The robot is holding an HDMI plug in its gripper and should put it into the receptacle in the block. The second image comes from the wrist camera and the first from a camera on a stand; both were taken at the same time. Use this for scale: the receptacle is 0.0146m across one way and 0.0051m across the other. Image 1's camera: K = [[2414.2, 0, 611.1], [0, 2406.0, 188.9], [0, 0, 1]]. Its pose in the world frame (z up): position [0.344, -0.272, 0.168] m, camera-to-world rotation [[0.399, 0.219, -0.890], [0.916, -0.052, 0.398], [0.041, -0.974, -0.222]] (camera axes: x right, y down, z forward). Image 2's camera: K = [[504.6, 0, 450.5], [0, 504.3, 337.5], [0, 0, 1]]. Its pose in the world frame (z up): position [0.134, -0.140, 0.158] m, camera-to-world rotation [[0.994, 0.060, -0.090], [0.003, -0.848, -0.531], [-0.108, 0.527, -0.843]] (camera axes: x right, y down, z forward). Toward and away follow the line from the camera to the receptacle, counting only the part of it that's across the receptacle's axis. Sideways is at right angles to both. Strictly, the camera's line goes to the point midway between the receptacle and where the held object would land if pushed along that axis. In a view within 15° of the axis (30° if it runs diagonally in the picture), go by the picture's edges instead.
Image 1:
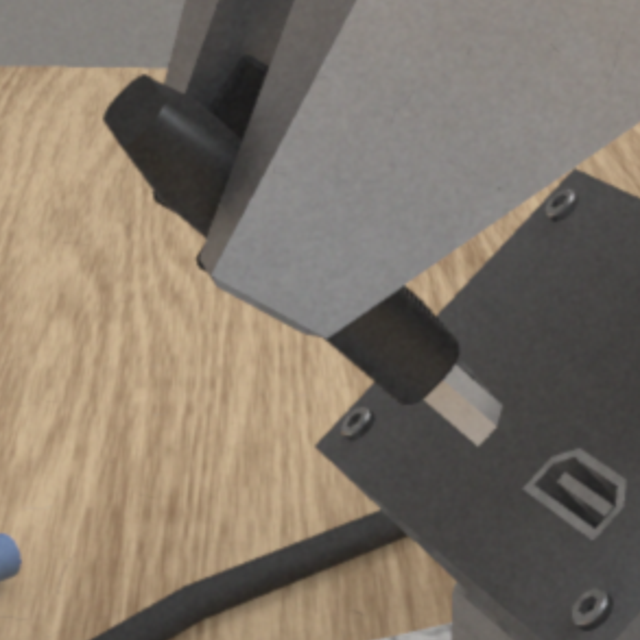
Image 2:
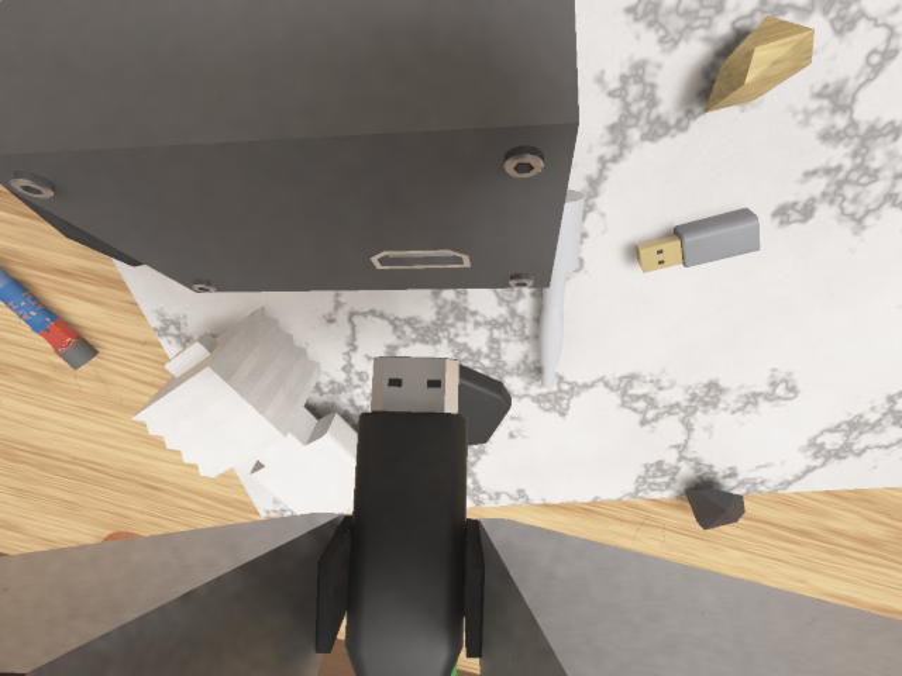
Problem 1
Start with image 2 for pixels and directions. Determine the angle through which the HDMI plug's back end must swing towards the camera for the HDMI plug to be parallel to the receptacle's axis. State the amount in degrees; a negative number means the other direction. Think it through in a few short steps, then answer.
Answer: Tip at (416, 358)
30 mm back along its center line: (408, 551)
If it were straight, that would be at (406, 554)
The difference has a component of 2.1 px away from the camera
At about 1.09 px/mm, that's 2.1 / 1.09 = 1.9 mm
Its back end leans asin(1.9 / 30) = 4° that way, so its tip points towards the camera
Final answer: +4
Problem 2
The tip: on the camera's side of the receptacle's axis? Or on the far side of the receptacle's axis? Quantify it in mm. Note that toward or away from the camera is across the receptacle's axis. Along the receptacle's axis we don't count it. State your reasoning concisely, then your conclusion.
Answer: Image 2: tip at (416, 358), receptacle at (419, 259)
Image 1: tip at (472, 404), receptacle at (580, 489)
Let g be the gap along the axis, d the offset away from image 2's camera, and s the offset to the right in image 2
s ≈ 0.3 mm
In image 2 it looks 16.1 mm out along the axis: 0.92 g + 0.39 d = 16.1
In image 1 it looks -1.8 mm across the axis (right is positive): -0.99 d - 0.1 s = -1.8
Solving: g = 16.7 mm, d = 1.8 mm
Final answer: 1.8 mm to the far side
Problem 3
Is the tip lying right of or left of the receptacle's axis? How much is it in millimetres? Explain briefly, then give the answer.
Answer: Tip at (416, 358), receptacle at (419, 259)
Gap along the axis ≈ 16.8 mm
Pushed straight in, it lands at (421, 263)
Its miss has a component of 1.5 px right
Scale that way ≈ 5.85 px/mm
Offset = 1.5 / 5.85 = 0.3 mm
Final answer: 0.3 mm right
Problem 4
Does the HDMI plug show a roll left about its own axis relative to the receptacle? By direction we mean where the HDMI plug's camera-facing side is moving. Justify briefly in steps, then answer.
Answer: Across its tip, its midline runs from (373, 357) to (458, 359)
Matched to the receptacle, that would run from (375, 358) to (458, 359)
So it's rolled about 8° right
Final answer: No
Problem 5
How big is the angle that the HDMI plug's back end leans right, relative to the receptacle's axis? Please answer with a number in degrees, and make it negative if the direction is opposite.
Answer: 0
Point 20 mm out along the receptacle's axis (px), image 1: (465, 372)
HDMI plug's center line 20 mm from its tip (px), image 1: (340, 289)
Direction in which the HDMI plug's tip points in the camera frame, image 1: [0.62, 0.61, 0.48]
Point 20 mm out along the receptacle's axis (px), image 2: (414, 375)
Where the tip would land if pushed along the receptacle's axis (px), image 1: (568, 501)
